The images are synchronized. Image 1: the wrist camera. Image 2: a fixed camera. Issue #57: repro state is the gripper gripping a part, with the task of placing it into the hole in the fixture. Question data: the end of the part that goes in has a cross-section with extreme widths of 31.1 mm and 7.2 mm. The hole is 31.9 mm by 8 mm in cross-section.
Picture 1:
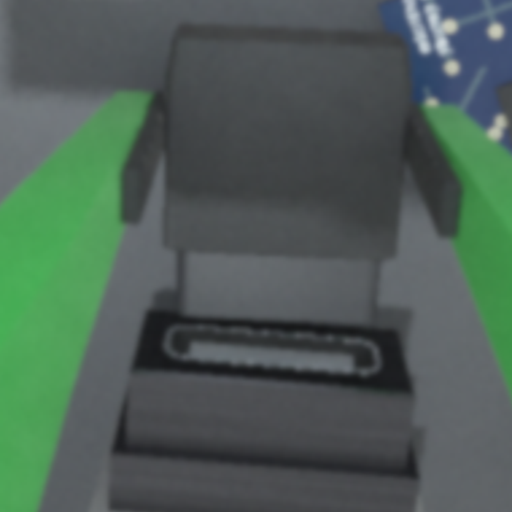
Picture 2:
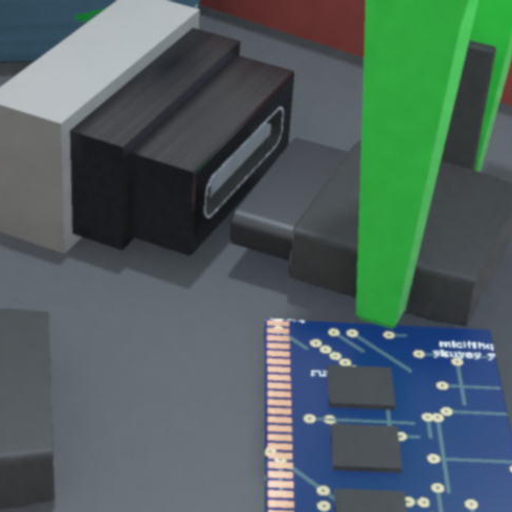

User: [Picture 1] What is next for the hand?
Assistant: Swing the part's rear end 2° right, pivoting on its leading end. Shift the part 5 mm closer to the camera. Then slide it straight in.
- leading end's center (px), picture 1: (275, 308)
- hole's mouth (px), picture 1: (272, 348)
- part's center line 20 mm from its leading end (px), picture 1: (281, 190)
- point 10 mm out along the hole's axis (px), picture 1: (278, 290)
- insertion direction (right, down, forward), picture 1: [-0.08, 0.96, 0.28]
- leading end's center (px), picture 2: (264, 188)
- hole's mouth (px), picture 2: (245, 160)
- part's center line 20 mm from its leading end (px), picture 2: (367, 217)
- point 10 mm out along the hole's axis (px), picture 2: (295, 175)
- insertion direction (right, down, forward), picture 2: [-0.91, -0.30, 0.29]
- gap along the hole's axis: 4 mm
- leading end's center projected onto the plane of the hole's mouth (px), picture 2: (243, 182)
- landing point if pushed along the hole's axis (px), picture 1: (273, 332)
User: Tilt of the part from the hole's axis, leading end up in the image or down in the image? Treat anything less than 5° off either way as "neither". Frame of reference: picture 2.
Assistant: neither
